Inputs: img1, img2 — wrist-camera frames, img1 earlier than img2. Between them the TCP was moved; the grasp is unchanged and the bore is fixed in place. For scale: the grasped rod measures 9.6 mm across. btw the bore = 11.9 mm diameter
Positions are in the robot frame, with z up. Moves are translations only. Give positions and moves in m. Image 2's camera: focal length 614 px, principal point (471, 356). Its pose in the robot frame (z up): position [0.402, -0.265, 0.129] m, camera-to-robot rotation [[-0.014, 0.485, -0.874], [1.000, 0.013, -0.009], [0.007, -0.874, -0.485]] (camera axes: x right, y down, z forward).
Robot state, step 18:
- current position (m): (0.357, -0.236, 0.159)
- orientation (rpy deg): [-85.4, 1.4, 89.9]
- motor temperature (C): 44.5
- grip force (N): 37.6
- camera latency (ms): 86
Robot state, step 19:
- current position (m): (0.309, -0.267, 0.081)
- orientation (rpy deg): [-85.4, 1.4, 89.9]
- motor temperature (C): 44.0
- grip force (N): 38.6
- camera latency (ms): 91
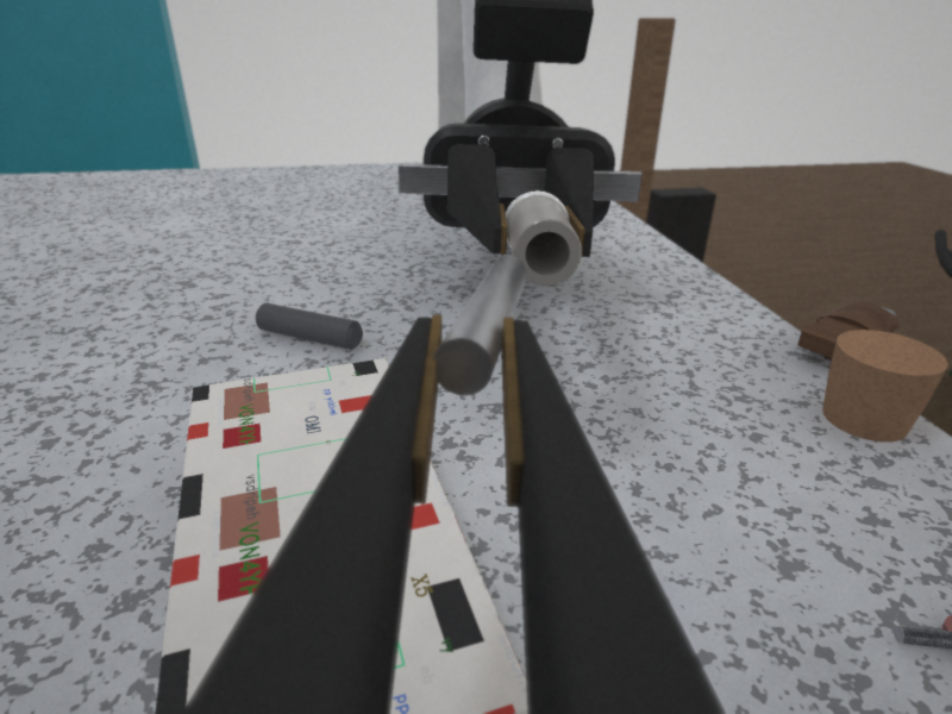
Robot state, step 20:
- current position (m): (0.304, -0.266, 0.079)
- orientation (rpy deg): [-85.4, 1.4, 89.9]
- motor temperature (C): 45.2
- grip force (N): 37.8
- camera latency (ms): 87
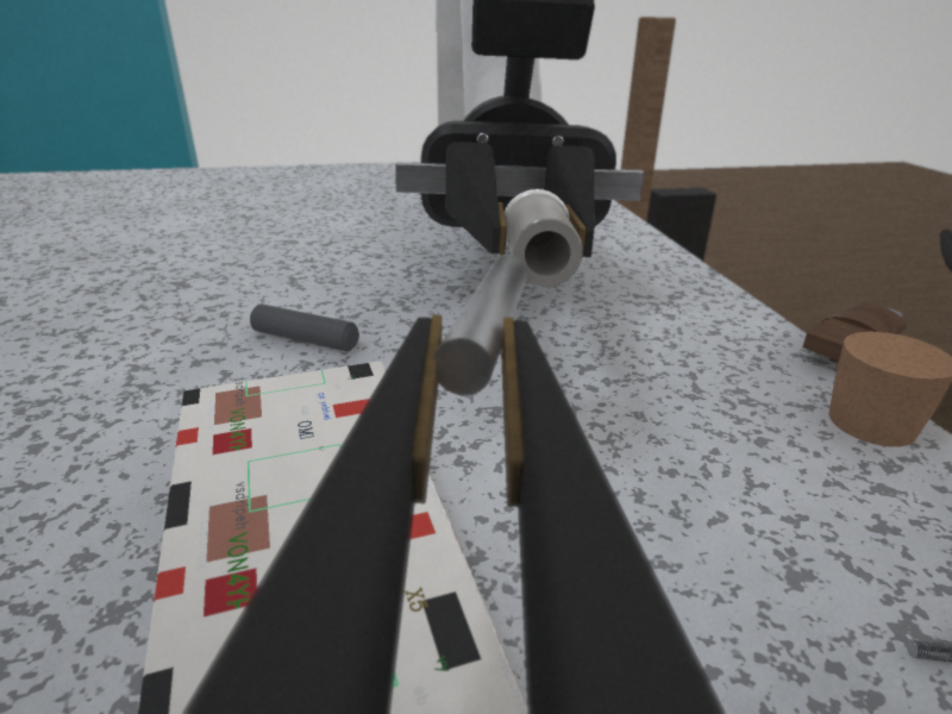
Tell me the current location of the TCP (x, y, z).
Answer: (0.304, -0.266, 0.079)
